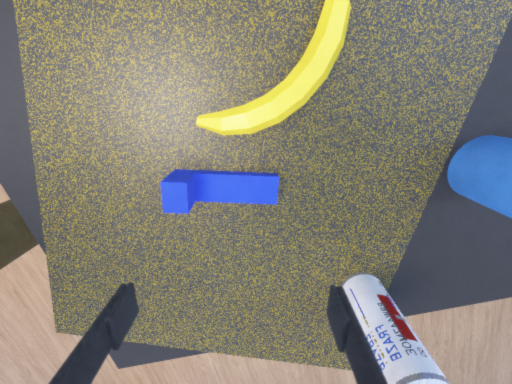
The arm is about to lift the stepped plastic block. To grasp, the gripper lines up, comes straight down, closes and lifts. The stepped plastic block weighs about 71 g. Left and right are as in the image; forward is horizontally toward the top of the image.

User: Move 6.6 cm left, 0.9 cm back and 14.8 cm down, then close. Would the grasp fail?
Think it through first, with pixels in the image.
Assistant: Open fingertips: [138, 199] and [225, 200]
Their height above the table: 2.9 cm
Way in: clear.
The fingers overlap it by 1.8 cm from their tips.
Width at the pads: 2.4 cm
Once gripped, the pads press on it head-on.
Weight: about 71 g
Center of mass: [211, 188], 3.2 cm horizontally from the middle of where it's gripped
The pads can hold that.
Answer: No

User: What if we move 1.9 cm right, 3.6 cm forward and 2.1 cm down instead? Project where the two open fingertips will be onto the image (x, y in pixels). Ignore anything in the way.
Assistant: [181, 211] and [361, 213]

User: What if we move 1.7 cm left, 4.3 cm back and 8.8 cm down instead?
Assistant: [170, 261] and [275, 262]

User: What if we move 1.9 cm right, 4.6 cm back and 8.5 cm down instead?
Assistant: [211, 266] and [317, 267]

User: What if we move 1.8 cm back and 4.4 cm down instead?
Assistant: [170, 270] and [307, 271]
